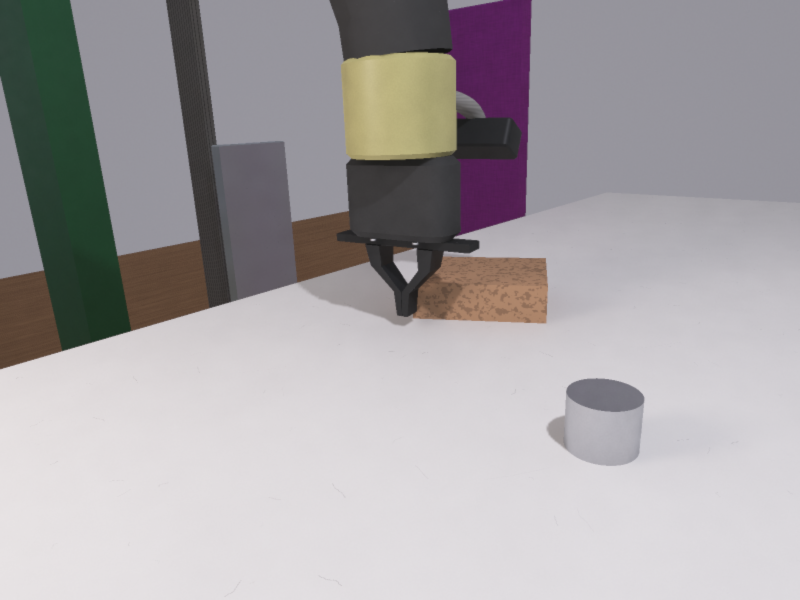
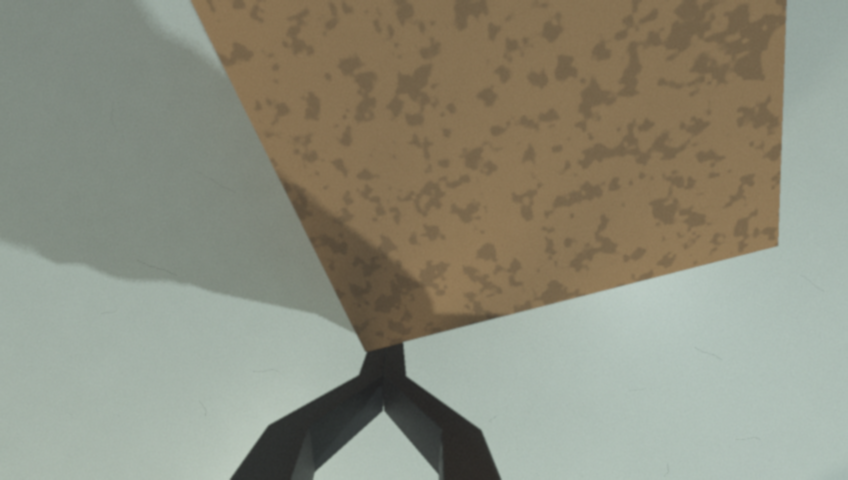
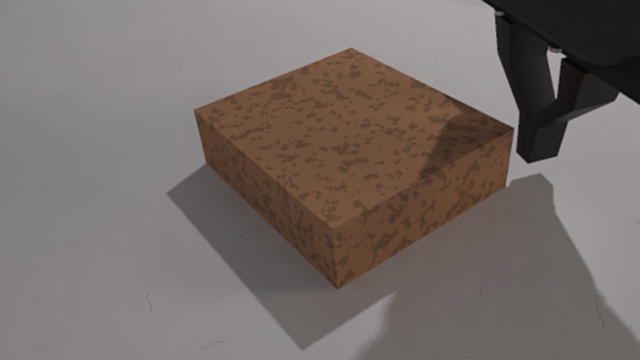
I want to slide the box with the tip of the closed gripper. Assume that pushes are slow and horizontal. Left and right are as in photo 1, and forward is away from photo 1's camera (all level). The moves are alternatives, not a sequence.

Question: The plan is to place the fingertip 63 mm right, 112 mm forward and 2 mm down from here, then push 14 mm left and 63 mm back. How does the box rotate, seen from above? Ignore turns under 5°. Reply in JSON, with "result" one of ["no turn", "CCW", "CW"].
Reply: {"result": "CCW"}

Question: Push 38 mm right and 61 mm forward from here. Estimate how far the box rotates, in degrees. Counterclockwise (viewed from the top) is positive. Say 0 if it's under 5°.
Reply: -31

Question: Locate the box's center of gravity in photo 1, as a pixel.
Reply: (482, 286)

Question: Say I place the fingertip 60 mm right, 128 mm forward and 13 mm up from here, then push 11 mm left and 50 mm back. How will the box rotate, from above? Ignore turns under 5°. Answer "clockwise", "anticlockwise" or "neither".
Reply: anticlockwise

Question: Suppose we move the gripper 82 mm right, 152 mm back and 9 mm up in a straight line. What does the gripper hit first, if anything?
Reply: The solid steel cylinder

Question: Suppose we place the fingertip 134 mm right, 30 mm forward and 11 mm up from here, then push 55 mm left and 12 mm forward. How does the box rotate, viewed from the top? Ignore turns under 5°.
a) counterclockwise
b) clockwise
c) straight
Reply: c

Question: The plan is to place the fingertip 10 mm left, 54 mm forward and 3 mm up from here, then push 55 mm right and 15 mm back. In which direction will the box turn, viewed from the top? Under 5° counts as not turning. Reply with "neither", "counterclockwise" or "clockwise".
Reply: counterclockwise

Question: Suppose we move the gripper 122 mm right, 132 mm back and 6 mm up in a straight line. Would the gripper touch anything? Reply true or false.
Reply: false

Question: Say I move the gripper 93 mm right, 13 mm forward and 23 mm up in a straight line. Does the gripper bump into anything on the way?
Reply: Yes

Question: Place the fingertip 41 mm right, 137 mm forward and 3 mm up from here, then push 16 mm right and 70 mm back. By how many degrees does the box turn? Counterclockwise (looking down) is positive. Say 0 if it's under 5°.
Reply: 0
